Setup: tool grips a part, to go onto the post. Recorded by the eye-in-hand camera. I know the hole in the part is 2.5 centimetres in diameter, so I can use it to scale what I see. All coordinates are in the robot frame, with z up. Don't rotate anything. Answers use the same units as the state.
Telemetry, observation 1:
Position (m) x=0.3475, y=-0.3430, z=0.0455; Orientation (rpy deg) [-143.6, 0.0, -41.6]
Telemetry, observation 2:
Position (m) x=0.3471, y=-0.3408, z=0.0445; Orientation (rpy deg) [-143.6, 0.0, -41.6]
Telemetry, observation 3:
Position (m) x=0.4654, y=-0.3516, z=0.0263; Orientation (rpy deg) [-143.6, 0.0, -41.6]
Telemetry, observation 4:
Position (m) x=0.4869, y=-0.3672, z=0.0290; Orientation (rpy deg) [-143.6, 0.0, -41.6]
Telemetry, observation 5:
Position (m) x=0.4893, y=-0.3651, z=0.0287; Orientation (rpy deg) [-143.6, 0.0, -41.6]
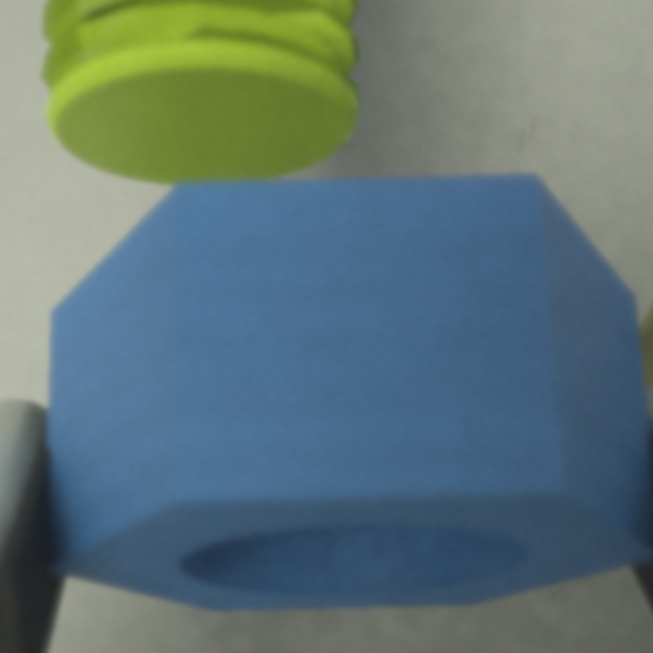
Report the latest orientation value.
[-143.6, 0.0, -41.6]

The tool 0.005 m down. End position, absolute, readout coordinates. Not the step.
x=0.4893, y=-0.3651, z=0.0237

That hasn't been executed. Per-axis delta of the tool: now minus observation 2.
x=0.1422, y=-0.0243, z=-0.0158
